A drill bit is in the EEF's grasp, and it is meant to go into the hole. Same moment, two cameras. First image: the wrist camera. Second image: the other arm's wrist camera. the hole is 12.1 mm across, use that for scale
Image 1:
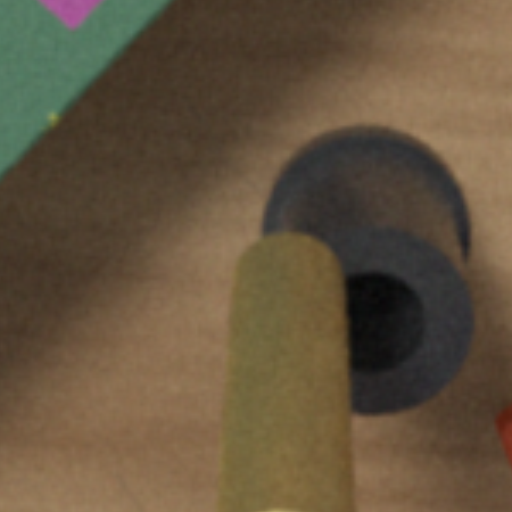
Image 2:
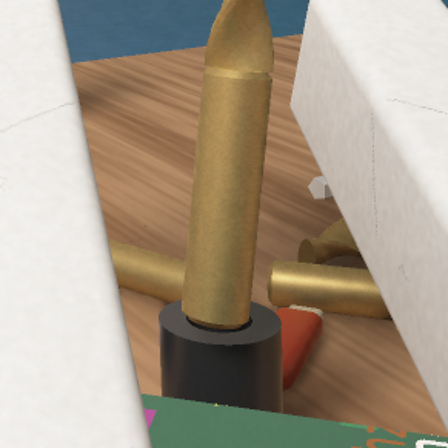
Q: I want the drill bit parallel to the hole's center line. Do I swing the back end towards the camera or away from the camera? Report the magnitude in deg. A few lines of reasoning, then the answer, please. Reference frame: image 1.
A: Leading end at (287, 275)
30 mm back along its center line: (286, 454)
If it were straight, that would be at (278, 408)
The difference has a component of 48.2 px away from the camera
At about 10.45 px/mm, that's 48.2 / 10.45 = 4.6 mm
Its back end leans asin(4.6 / 30) = 9° that way, so its leading end points towards the camera
Answer: 9° towards
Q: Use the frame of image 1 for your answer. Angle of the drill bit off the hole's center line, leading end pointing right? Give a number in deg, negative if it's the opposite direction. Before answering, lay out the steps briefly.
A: Leading end at (287, 275)
30 mm back along its center line: (286, 454)
If it were straight, that would be at (278, 408)
The difference has a component of 7.2 px right
At about 11.42 px/mm, that's 7.2 / 11.42 = 0.6 mm
Its back end leans asin(0.6 / 30) = 1° that way, so its leading end points left
Answer: -1
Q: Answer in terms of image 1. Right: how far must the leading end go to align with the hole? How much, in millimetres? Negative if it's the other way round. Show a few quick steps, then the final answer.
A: Leading end at (287, 275), hole at (371, 322)
Gap along the axis ≈ 4.9 mm
Pushed straight in, it lands at (288, 258)
Its miss has a component of 82.6 px left
Scale that way ≈ 9.17 px/mm
Offset = 82.6 / 9.17 = 9.0 mm
Answer: 9.0
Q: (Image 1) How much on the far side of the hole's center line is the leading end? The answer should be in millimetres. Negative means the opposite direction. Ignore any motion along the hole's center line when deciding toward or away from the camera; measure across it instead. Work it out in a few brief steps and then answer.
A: Image 1: leading end at (287, 275), hole at (371, 322)
Image 2: leading end at (214, 319), hole at (219, 319)
Let g be the gap along the axis, d the offset away from image 1's camera, and s the offset to the right in image 1
s ≈ -9.0 mm
In image 1 it looks -5.3 mm out along the axis: 0.41 g + 0.91 d + 0.06 s = -5.3
In image 2 it looks -0.2 mm out along the axis: 0.92 g + 0.23 d + 0.33 s = -0.2
Solving: g = 4.9 mm, d = -7.4 mm
Answer: -7.4
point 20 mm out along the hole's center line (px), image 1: (376, 407)
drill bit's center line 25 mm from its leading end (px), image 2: (227, 184)
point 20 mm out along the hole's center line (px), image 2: (216, 219)
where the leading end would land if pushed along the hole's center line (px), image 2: (214, 345)
